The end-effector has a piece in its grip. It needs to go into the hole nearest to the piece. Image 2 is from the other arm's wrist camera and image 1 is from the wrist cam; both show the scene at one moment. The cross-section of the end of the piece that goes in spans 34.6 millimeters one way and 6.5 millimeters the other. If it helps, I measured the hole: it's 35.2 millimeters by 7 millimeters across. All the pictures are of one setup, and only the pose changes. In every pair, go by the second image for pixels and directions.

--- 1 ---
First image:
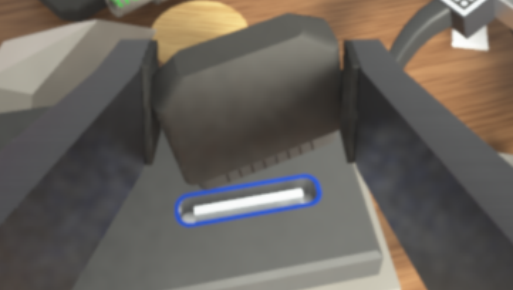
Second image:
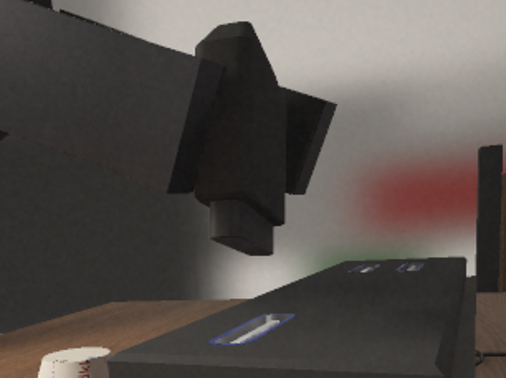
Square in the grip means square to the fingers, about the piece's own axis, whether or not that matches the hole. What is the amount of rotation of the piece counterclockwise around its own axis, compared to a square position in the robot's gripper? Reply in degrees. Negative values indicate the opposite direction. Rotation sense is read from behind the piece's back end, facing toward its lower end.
18
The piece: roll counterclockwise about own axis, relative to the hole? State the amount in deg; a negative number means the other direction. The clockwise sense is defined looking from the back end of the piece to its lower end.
8
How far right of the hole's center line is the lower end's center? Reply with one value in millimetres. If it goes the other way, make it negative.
-1.5
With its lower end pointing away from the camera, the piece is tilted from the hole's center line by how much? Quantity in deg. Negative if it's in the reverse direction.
-9
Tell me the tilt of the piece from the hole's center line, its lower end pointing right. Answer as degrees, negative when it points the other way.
-4
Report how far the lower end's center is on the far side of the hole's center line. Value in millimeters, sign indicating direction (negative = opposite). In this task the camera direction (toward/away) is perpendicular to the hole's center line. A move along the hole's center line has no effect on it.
-4.2
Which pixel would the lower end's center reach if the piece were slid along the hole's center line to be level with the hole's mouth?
[249, 331]
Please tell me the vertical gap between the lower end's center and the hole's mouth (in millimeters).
18.0 mm

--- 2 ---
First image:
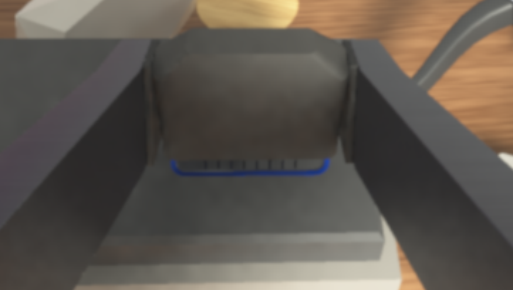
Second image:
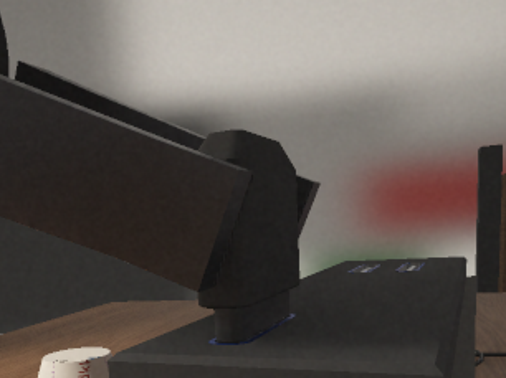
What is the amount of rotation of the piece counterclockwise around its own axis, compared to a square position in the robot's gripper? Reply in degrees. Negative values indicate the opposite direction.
0
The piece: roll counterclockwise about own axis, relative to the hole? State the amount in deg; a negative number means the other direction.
0
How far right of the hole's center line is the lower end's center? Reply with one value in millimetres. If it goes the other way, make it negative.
0.0
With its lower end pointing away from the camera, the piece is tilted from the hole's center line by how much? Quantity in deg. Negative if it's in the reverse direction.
0
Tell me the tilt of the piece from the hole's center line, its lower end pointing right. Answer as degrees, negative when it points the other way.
0
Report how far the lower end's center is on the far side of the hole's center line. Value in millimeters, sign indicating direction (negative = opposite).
0.0
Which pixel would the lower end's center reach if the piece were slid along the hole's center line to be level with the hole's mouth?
[256, 327]
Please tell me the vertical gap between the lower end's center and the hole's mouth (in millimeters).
0.2 mm

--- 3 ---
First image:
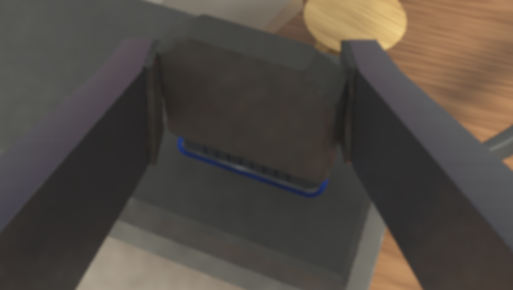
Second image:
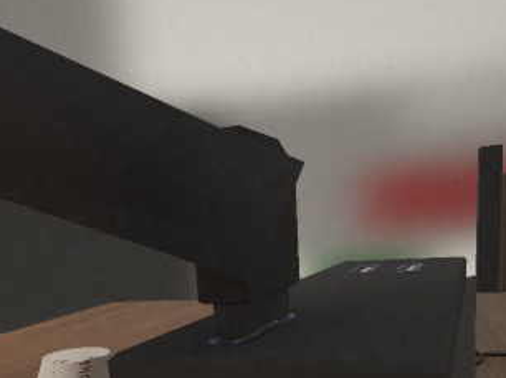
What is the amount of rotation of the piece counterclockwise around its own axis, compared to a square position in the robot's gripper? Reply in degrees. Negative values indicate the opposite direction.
-22
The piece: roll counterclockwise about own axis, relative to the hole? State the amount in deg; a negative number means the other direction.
0
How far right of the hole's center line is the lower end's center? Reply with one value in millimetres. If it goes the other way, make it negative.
0.0
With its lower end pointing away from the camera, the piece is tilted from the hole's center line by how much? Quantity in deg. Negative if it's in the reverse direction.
0
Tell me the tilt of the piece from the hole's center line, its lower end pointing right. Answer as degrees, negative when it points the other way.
0
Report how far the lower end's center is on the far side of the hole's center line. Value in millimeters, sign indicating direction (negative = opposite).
0.0
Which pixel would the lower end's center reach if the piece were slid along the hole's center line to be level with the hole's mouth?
[256, 327]
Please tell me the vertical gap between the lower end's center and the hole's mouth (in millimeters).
0.8 mm

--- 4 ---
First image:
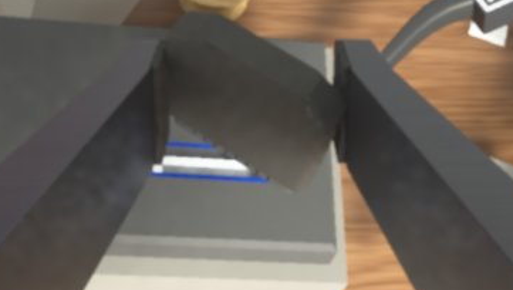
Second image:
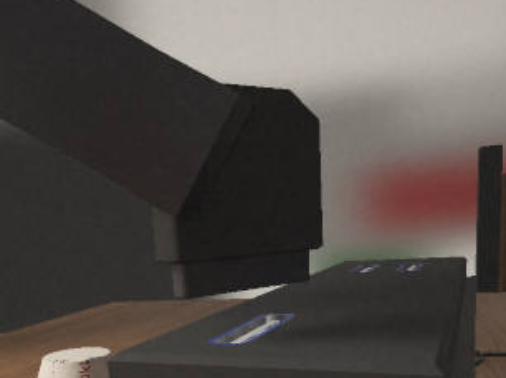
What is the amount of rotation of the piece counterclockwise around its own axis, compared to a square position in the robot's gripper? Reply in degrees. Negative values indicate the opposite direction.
-32
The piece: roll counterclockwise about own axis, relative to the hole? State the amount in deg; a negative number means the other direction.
-31
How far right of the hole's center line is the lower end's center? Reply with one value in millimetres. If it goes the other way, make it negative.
-1.8
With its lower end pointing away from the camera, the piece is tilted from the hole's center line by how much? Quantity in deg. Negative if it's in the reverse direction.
0
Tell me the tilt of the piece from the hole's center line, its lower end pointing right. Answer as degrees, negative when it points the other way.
0
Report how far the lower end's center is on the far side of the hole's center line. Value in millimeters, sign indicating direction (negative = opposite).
-3.3
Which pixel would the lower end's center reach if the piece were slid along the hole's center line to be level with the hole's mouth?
[248, 330]
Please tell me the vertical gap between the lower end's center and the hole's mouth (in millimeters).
9.3 mm
